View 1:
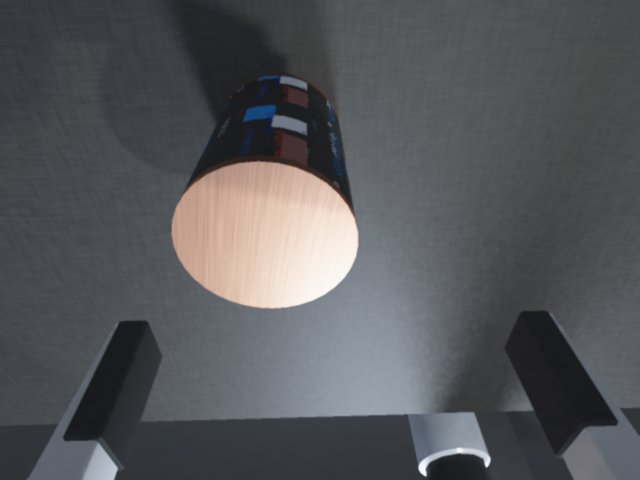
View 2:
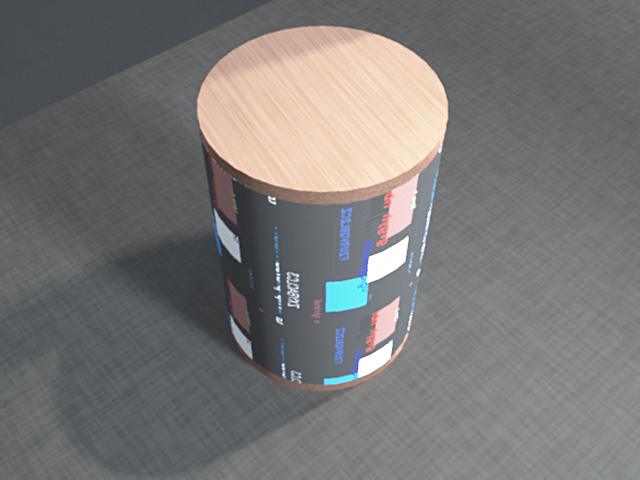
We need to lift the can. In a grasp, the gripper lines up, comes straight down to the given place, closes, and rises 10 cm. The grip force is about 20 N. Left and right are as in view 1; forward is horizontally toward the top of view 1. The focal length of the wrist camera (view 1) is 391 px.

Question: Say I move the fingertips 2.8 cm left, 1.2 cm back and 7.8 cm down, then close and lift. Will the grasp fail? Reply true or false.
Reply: false

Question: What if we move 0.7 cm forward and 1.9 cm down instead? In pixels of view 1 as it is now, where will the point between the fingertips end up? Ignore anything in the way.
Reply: [332, 271]

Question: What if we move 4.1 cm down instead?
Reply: [328, 245]

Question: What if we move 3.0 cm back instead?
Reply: [332, 392]

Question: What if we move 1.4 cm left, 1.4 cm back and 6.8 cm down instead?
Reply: [294, 232]

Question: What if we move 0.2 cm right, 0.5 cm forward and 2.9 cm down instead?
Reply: [336, 255]

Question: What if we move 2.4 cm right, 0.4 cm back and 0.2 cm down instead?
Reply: [414, 336]

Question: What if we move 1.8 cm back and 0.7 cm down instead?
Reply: [332, 354]

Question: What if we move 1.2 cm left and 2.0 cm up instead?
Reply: [290, 401]
